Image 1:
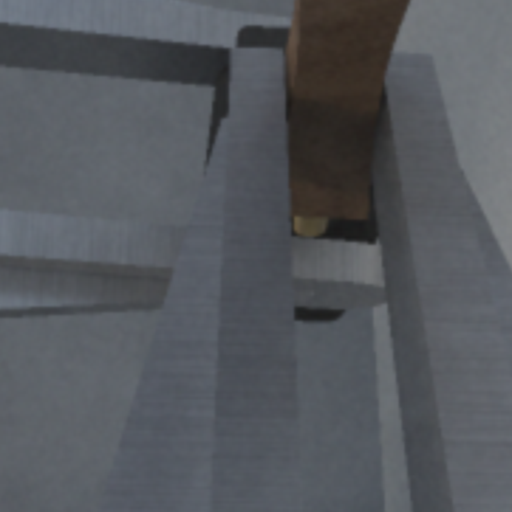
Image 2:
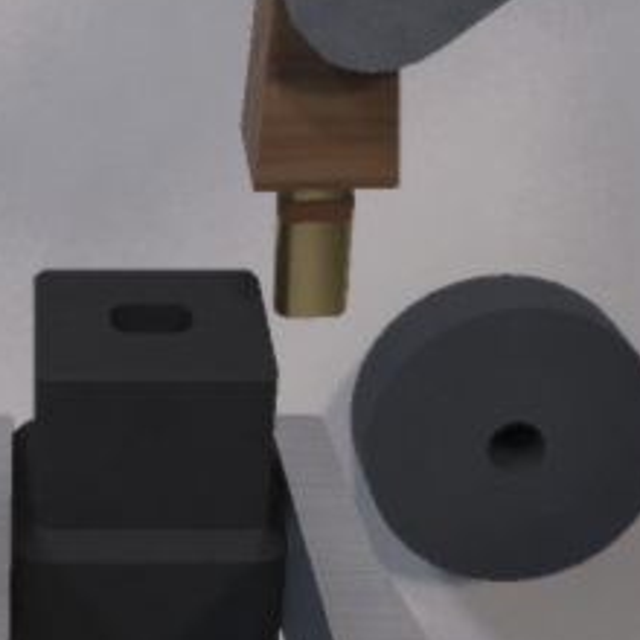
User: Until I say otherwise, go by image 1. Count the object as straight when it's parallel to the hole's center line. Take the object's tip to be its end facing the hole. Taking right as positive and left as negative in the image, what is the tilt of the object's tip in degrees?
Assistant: 2°

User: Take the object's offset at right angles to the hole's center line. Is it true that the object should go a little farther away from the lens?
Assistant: Yes

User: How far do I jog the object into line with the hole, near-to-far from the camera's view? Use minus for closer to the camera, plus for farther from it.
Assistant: +10.0 mm

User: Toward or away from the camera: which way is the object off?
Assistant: Toward the camera
